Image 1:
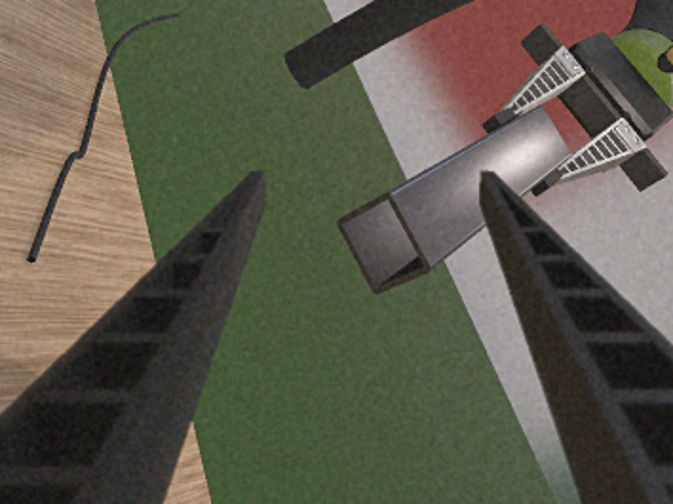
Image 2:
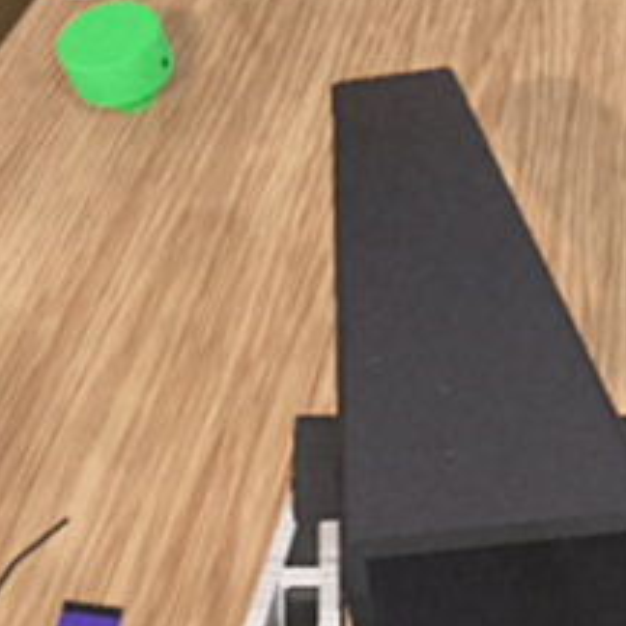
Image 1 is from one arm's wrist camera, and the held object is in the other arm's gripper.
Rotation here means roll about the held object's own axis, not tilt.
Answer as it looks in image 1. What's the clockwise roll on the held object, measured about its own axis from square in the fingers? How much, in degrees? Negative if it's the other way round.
8.0

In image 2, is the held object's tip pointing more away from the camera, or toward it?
Away

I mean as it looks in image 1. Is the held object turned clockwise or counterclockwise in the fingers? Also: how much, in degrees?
8.0 degrees clockwise

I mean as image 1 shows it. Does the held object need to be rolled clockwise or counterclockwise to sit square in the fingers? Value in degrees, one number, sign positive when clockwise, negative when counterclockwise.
-8.0

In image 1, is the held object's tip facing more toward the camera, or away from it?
Toward

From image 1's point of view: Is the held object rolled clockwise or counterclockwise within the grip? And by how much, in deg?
8.0 degrees clockwise
